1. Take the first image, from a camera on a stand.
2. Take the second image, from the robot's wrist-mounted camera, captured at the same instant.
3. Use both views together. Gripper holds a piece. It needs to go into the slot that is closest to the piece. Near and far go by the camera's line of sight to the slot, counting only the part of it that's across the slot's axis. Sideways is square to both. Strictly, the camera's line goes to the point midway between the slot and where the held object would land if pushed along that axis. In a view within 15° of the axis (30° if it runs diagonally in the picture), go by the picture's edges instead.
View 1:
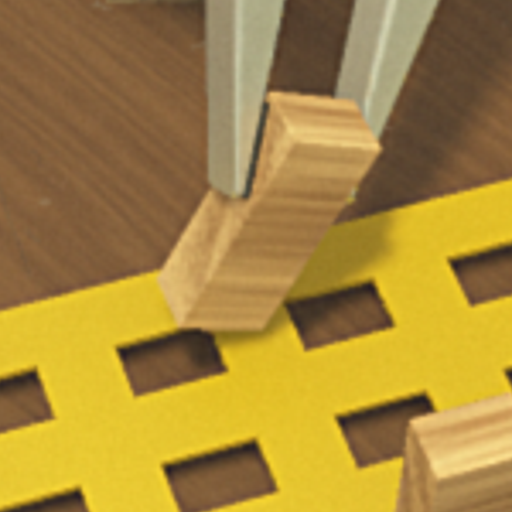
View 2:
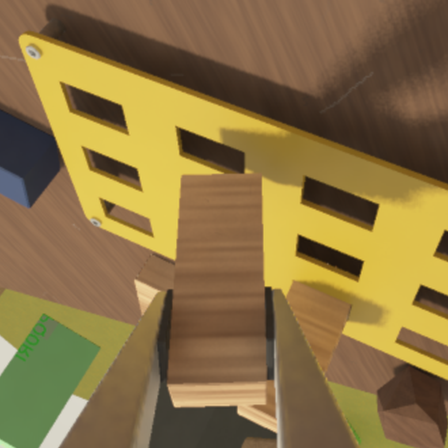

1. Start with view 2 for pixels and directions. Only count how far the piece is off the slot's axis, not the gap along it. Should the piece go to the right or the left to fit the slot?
It should go to the left.
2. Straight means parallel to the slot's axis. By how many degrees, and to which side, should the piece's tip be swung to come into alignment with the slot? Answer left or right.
24 degrees, right
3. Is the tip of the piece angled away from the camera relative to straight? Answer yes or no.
yes
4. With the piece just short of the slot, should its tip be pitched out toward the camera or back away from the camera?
Out toward the camera
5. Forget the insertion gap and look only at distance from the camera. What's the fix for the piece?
Move it away from the camera.
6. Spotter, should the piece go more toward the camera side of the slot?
No
